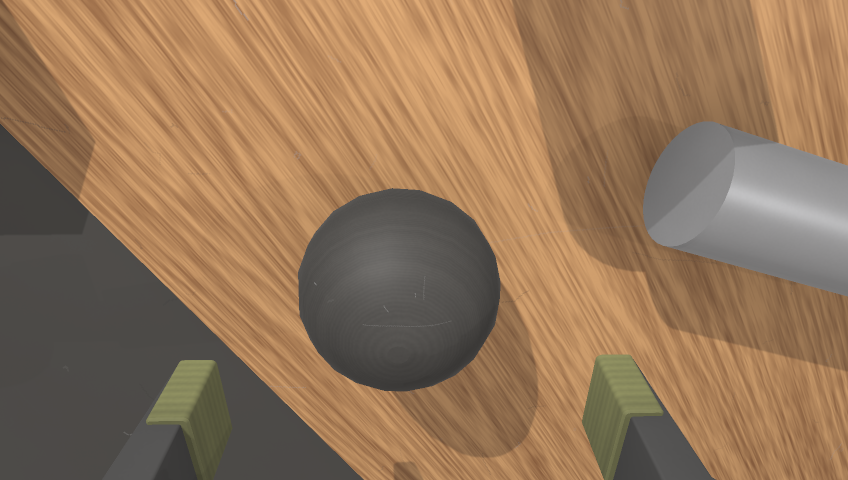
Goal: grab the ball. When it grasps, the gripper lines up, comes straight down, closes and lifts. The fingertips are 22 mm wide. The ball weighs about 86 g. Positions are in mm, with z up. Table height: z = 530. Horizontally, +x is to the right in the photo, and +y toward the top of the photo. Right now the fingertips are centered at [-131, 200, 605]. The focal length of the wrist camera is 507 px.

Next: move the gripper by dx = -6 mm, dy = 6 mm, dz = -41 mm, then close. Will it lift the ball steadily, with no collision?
Yes
